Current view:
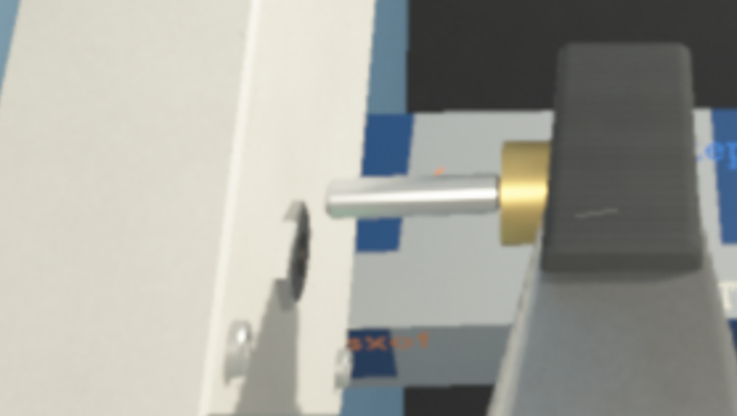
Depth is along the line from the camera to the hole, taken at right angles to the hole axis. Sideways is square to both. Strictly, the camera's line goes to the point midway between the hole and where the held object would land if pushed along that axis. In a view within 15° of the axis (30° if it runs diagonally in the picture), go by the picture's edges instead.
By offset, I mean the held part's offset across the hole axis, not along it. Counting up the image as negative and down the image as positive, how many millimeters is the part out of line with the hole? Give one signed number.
-5 mm
